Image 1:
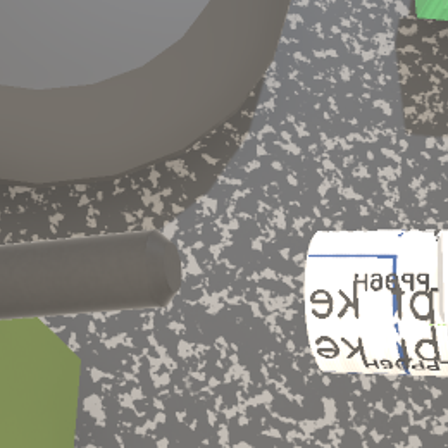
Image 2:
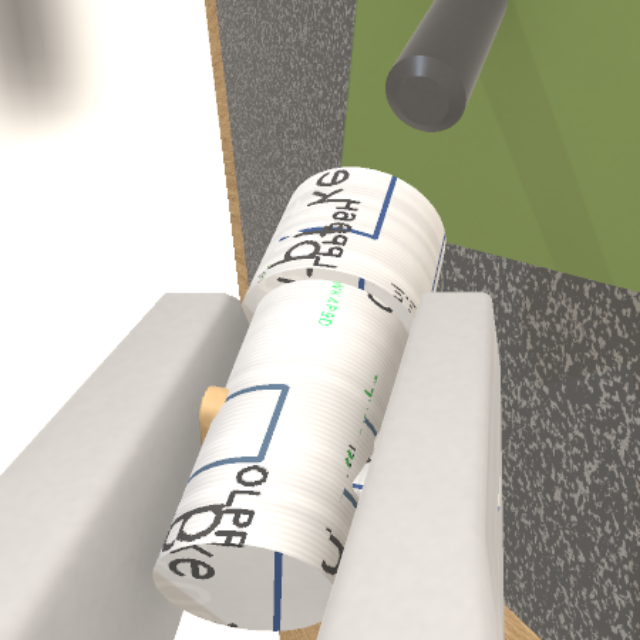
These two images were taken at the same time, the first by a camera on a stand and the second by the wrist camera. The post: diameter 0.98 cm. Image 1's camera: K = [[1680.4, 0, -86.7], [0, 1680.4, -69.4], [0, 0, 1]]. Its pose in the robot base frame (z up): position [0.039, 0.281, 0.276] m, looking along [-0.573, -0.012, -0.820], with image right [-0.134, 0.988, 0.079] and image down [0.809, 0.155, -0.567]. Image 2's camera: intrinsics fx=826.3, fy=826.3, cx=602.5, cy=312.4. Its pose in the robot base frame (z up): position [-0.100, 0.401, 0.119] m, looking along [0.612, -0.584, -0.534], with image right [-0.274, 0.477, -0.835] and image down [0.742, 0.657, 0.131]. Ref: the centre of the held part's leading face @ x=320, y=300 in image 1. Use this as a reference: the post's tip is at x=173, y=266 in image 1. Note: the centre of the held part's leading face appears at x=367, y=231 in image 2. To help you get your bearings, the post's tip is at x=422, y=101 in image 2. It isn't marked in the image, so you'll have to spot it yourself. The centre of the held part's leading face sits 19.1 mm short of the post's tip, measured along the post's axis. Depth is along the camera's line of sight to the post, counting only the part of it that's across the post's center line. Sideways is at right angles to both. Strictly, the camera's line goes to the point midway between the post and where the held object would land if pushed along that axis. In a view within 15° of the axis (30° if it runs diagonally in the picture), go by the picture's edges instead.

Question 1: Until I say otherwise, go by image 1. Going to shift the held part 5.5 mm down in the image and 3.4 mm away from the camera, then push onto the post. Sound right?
Not yet. That move goes the wrong way. Tilt the held part's back end 5° up in the image, pivoting on its leading end. Move the held part 5.5 mm up in the image and 3.4 mm away from the camera. Then slide it straight on.
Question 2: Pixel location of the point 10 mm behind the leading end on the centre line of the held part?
x=407, y=302
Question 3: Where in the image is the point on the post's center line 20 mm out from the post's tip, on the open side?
x=329, y=252
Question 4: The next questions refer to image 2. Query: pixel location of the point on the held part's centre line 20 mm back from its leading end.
x=320, y=371
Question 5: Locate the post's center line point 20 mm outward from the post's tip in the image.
x=378, y=186
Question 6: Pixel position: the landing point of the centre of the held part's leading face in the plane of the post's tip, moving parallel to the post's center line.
x=409, y=146
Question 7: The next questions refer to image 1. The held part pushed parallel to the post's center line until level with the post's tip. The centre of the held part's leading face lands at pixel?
x=168, y=312
